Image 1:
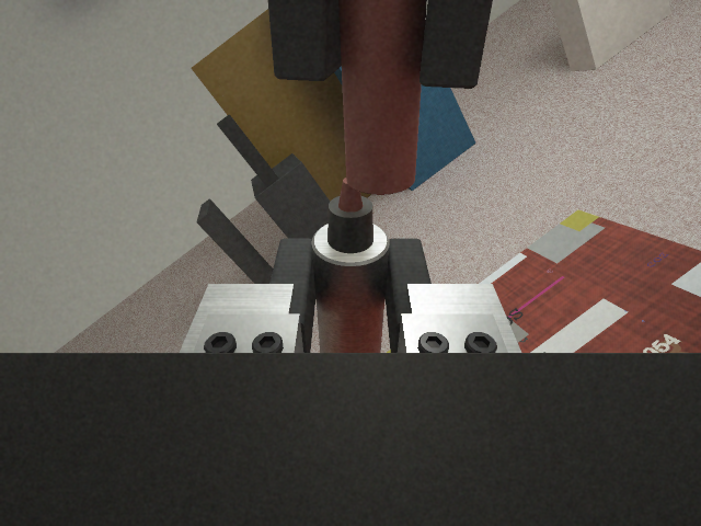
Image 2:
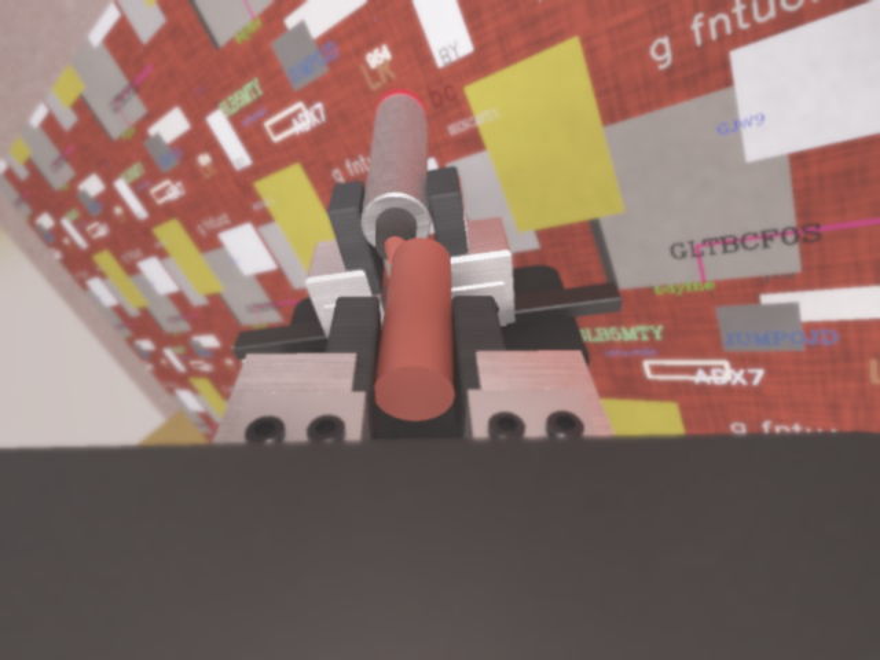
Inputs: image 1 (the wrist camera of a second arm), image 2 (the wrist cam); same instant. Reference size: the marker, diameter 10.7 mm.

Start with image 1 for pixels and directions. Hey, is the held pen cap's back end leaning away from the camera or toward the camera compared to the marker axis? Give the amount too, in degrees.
Away, 3°

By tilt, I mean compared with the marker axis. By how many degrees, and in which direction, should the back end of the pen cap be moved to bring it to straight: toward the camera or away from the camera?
3°, toward the camera

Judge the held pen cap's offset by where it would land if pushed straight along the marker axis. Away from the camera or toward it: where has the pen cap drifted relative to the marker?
Toward it

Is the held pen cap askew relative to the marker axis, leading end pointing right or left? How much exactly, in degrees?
Right, 2°
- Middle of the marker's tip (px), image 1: [350, 180]
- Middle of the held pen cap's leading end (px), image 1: [380, 179]
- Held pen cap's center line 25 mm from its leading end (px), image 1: [382, 40]
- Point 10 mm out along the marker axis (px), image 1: [350, 133]
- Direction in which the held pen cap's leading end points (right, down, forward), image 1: [0.04, 0.80, 0.59]
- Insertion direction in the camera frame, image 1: [0.00, 0.77, 0.64]
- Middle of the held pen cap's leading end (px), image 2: [421, 263]
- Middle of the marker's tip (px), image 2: [394, 260]
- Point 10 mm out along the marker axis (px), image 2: [393, 287]
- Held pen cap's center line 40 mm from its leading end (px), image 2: [414, 390]
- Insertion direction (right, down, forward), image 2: [-0.04, -0.69, 0.72]
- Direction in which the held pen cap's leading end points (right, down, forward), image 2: [0.00, -0.65, 0.76]
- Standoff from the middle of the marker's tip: 1 mm
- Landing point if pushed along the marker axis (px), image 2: [421, 261]
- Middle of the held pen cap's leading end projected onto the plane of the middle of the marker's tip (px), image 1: [380, 183]

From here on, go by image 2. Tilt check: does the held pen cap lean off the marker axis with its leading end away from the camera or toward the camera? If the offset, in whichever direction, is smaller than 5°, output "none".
none

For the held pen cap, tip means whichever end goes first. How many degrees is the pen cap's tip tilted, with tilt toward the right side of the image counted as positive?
3°
